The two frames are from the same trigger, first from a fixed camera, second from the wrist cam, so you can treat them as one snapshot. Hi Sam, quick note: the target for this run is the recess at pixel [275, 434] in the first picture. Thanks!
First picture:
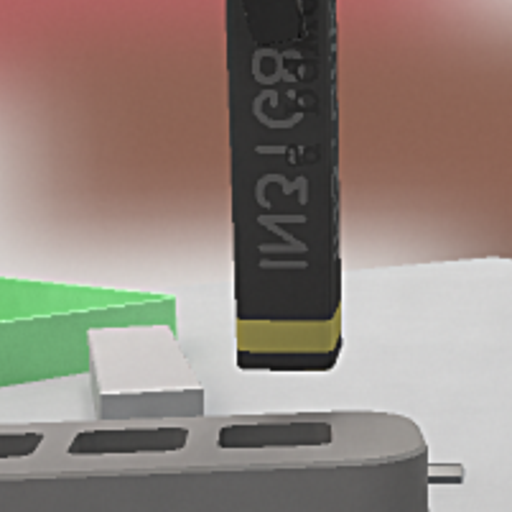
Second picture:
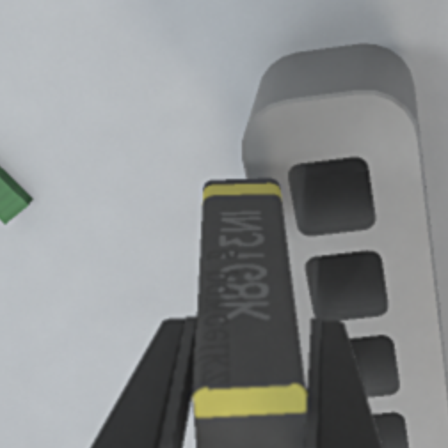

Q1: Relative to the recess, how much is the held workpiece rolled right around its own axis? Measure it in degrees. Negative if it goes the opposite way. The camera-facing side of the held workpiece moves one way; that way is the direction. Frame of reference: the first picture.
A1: -9

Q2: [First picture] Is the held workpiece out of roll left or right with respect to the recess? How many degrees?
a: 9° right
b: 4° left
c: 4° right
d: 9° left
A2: d

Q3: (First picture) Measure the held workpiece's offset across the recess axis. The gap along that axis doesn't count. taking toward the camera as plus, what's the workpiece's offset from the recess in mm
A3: -17.3 mm

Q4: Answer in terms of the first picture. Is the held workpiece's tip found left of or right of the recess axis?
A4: right

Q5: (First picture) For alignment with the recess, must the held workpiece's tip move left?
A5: yes

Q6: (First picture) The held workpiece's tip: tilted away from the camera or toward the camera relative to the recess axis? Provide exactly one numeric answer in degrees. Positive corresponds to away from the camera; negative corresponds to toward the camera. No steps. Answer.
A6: 8

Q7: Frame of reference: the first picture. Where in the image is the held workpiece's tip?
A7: (290, 357)

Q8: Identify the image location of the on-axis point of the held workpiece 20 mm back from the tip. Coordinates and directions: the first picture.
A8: (287, 232)

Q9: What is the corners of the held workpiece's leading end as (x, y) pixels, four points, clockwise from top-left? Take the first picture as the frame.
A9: (251, 342), (343, 344), (332, 372), (235, 370)

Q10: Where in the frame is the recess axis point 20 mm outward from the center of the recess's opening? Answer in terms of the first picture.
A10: (271, 300)

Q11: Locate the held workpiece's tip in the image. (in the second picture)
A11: (242, 213)

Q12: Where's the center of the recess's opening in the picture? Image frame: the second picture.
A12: (332, 197)

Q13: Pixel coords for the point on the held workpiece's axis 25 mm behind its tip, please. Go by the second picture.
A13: (245, 270)

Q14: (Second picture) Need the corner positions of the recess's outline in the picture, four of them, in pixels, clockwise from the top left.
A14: (285, 165), (367, 154), (377, 228), (299, 238)

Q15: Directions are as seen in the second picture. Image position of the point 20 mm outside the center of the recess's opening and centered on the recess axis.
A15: (328, 241)

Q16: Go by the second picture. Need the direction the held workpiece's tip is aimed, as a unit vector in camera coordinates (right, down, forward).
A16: [-0.10, -0.47, 0.88]

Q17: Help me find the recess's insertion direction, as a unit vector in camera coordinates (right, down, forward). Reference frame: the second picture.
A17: [0.03, -0.49, 0.87]

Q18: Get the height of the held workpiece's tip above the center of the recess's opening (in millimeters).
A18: 8.8

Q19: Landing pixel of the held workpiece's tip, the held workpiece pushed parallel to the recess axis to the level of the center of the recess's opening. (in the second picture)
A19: (247, 195)

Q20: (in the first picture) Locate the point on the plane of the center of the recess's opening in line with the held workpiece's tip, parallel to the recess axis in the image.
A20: (292, 411)

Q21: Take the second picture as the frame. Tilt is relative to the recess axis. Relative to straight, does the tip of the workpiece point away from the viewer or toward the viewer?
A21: away

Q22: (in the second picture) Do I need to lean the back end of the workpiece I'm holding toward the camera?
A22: No.

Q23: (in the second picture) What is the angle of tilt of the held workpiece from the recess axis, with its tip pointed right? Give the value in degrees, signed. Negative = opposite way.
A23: -7
